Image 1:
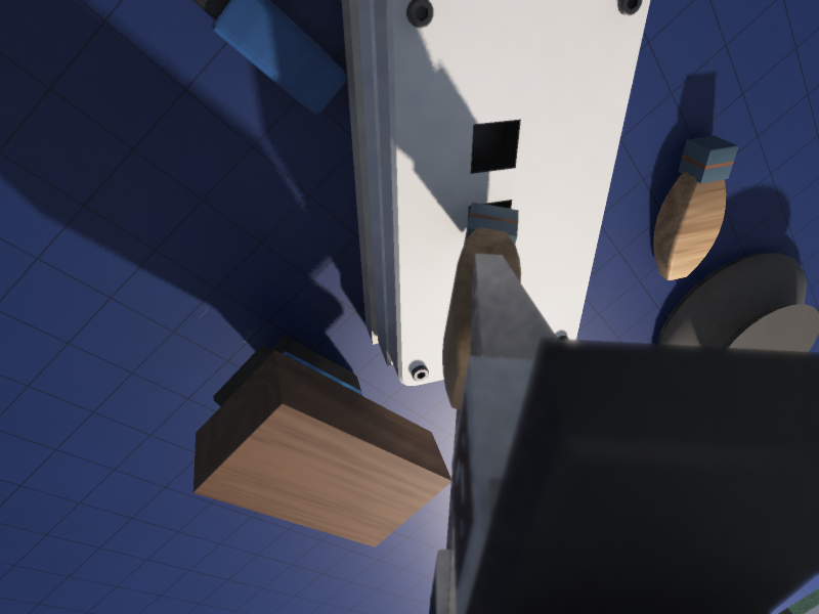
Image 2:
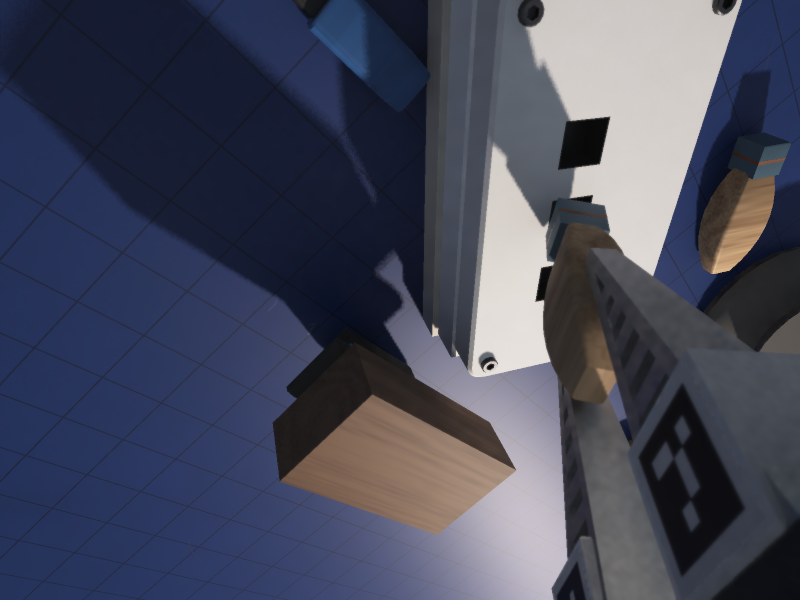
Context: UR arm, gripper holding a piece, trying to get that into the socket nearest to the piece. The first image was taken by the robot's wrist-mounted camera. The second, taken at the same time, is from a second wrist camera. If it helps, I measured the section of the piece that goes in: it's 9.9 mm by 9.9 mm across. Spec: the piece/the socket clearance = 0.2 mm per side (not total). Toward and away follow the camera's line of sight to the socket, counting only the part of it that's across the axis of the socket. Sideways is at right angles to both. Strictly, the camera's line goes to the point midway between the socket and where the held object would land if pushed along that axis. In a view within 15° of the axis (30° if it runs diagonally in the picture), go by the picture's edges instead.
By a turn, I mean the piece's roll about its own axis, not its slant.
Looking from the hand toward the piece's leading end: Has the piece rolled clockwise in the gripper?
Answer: yes

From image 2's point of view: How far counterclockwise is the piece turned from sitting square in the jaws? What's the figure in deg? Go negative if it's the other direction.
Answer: -3
